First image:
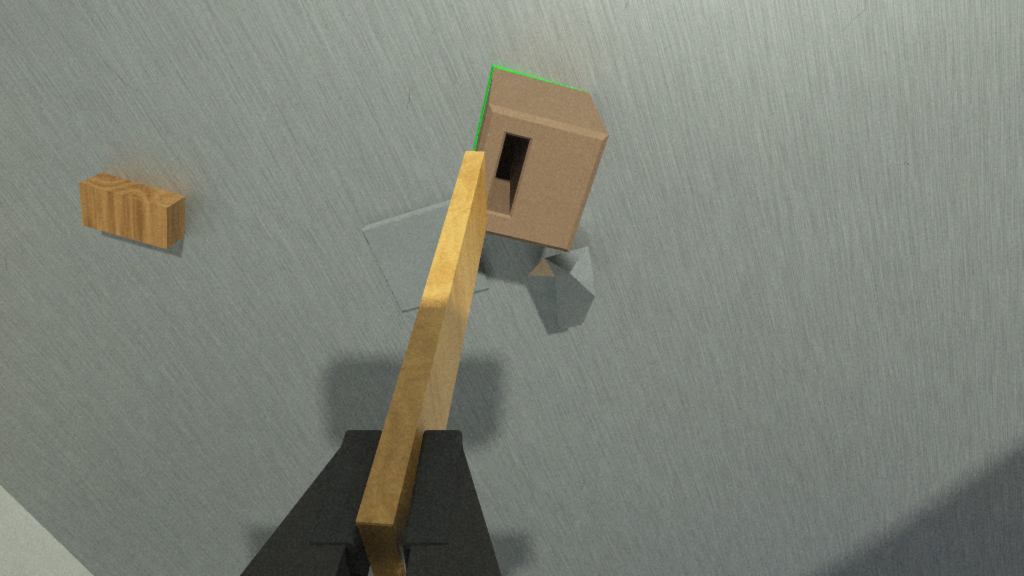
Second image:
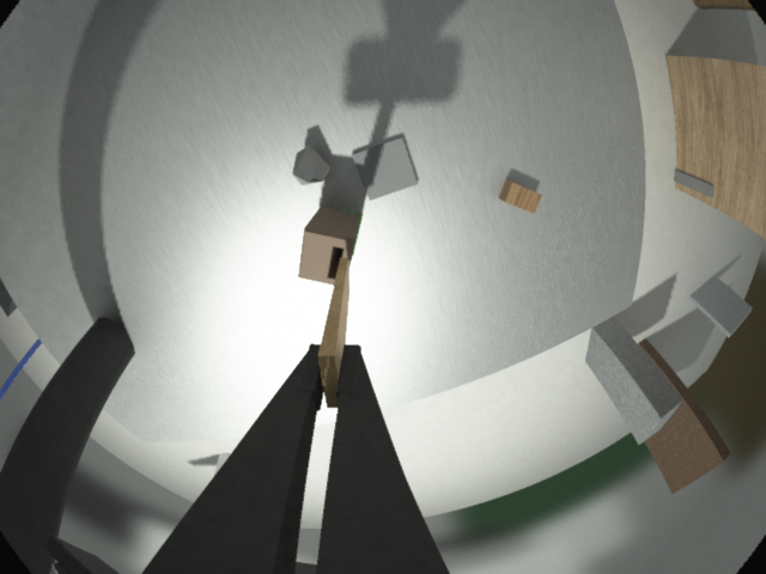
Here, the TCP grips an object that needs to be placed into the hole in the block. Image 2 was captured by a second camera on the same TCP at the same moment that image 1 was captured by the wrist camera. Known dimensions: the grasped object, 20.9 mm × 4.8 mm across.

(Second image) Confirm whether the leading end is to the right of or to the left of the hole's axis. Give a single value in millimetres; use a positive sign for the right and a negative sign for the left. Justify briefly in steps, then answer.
Leading end at (345, 274), hole at (335, 263)
Gap along the axis ≈ 11.9 mm
Pushed straight in, it lands at (347, 265)
Its miss has a component of 12.3 px to the right
Scale that way ≈ 1.55 px/mm
Offset = 12.3 / 1.55 = 7.9 mm
Answer: 7.9

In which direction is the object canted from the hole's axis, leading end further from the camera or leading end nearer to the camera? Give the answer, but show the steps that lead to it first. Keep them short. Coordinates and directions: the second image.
Leading end at (345, 274)
50 mm back along its center line: (340, 310)
If it were straight, that would be at (332, 326)
The difference has a component of 16.0 px nearer to the camera
At about 1.71 px/mm, that's 16.0 / 1.71 = 9.4 mm
Its back end leans asin(9.4 / 50) = 11° that way, so its leading end points further from the camera
Answer: further

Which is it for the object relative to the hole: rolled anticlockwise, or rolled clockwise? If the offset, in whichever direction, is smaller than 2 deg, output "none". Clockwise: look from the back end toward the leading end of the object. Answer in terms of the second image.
anticlockwise

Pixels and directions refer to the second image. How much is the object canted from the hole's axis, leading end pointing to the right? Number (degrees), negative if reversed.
-1

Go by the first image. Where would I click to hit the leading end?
(477, 187)

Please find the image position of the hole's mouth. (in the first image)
(507, 176)

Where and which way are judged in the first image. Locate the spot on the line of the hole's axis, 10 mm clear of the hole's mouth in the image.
(507, 189)

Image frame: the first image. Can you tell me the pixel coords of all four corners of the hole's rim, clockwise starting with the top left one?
(506, 134), (530, 140), (509, 216), (486, 210)

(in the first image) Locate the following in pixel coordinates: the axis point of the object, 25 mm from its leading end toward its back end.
(463, 243)

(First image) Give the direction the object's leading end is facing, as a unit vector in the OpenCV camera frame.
[0.08, -0.64, 0.76]

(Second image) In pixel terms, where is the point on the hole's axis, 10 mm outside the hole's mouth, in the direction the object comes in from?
(332, 270)

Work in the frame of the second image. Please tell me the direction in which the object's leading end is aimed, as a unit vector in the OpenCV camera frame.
[-0.08, -0.34, 0.94]

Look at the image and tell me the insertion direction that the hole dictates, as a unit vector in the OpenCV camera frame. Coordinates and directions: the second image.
[0.00, -0.50, 0.87]

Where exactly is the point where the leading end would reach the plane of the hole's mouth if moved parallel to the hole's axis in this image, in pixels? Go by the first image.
(479, 172)

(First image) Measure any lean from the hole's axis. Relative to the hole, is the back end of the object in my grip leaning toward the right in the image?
No

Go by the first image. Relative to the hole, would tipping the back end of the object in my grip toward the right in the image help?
Yes
